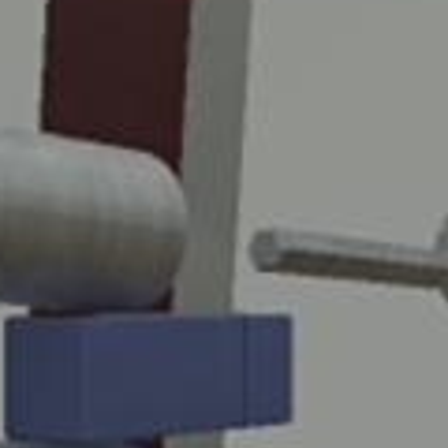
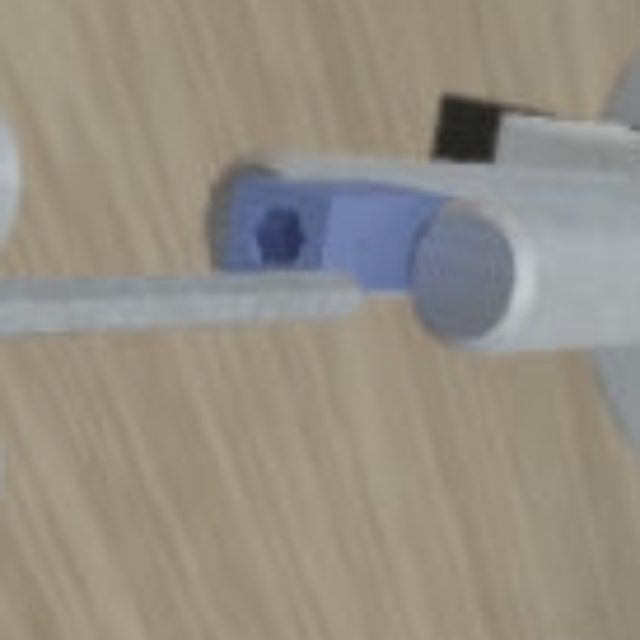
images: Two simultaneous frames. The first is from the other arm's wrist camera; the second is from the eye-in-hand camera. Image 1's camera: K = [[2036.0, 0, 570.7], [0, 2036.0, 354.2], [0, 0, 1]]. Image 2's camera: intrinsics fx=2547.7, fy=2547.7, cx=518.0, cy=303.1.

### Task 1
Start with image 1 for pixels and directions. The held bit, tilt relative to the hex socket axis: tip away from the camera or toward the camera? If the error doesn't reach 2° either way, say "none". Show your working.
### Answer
Tip at (264, 249)
20 mm back along its center line: (396, 265)
If it were straight, that would be at (398, 252)
The difference has a component of 1.7 px away from the camera
At about 8.94 px/mm, that's 1.7 / 8.94 = 0.2 mm
Its tail end leans asin(0.2 / 20) = 1° that way, so its tip points toward the camera
Final answer: none
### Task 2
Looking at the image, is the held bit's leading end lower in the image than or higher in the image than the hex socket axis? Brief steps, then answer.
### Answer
Tip at (264, 249), hex socket at (252, 367)
Gap along the axis ≈ 4.9 mm
Pushed straight in, it lands at (227, 248)
Its miss has a component of 119.4 px up in the image
Scale that way ≈ 12.2 px/mm
Offset = 119.4 / 12.2 = 9.8 mm
Final answer: higher
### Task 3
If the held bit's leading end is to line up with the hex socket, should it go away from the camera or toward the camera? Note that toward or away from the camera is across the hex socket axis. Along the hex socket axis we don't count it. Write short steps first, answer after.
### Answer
Image 1: tip at (264, 249), hex socket at (252, 367)
Image 2: tip at (344, 295), hex socket at (276, 236)
Let g be the gap along the axis, d the offset away from image 1's camera, and s the offset downward in image 1
s ≈ -9.8 mm
In image 1 it looks 1.6 mm out along the axis: 0.62 g - 0.78 d - 0.04 s = 1.6
In image 2 it looks 4.6 mm across the axis (down is positive): 0.97 d - 0.24 s = 4.6
Solving: g = 4.9 mm, d = 2.3 mm
Final answer: toward
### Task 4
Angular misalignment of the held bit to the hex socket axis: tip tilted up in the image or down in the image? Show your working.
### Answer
Tip at (264, 249)
20 mm back along its center line: (396, 265)
If it were straight, that would be at (398, 252)
The difference has a component of 12.7 px down in the image
At about 10.78 px/mm, that's 12.7 / 10.78 = 1.2 mm
Its tail end leans asin(1.2 / 20) = 3° that way, so its tip points up in the image
Final answer: up
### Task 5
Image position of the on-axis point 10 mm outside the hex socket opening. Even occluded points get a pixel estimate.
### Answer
(325, 363)
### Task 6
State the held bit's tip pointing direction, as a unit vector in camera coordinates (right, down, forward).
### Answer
[-0.48, -0.03, -0.88]
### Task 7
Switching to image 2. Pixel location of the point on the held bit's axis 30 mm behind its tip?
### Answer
(100, 305)
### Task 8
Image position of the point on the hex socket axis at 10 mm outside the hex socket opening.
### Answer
(209, 237)
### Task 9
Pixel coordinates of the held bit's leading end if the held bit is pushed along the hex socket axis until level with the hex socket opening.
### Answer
(374, 293)
